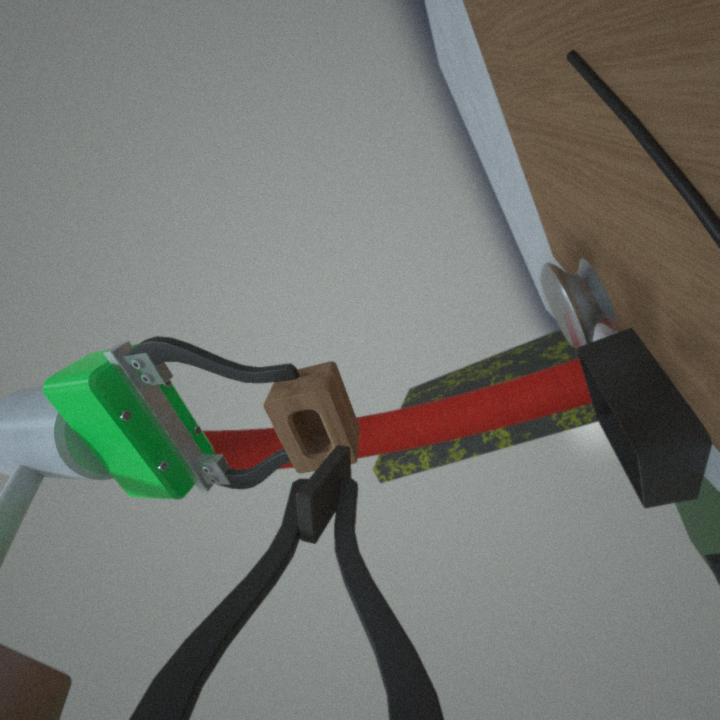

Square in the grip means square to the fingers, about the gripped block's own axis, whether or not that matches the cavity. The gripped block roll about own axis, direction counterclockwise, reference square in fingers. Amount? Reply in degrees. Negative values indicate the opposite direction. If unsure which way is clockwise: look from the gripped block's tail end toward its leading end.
-1

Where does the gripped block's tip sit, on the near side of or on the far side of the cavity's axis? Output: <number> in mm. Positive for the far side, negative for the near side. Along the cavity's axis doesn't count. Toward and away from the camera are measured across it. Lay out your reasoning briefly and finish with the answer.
Leading end at (344, 465), cavity at (311, 434)
Gap along the axis ≈ 12.4 mm
Pushed straight in, it lands at (347, 442)
Its miss has a component of 1.8 px to the far side
Scale that way ≈ 1.89 px/mm
Offset = 1.8 / 1.89 = 1.0 mm
=> +1.0

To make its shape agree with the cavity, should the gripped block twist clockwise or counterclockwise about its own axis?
counterclockwise

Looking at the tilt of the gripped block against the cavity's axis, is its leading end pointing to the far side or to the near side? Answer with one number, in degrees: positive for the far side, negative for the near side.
+10

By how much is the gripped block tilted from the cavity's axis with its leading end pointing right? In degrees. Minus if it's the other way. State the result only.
+18

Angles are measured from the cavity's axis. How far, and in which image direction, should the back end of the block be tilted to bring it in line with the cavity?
18° to the right

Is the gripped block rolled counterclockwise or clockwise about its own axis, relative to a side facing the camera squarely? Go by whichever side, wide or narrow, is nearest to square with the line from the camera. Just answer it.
counterclockwise

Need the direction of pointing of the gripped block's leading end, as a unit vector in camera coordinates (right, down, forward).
[0.33, -0.26, 0.91]

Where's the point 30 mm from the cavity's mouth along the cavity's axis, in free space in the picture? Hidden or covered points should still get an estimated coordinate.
(297, 493)
